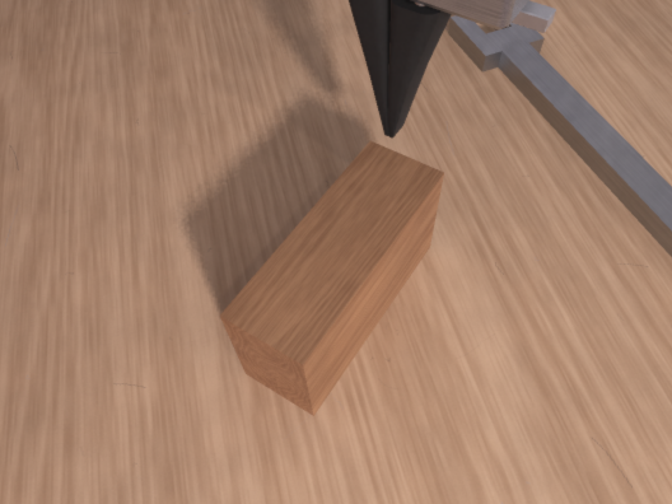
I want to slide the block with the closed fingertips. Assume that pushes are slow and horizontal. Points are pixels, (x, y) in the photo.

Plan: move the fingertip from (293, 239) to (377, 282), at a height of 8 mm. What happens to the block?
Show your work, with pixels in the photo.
In the photo, it goes mostly right.
The center of mass is at (342, 275). Projected to the push's height, it's at (343, 299).
The push's line passes above the center of mass.
Pushing right, above the center of mass, turns it clockwise.
Answer: It slides, and turns clockwise by about 35° (seen from above).
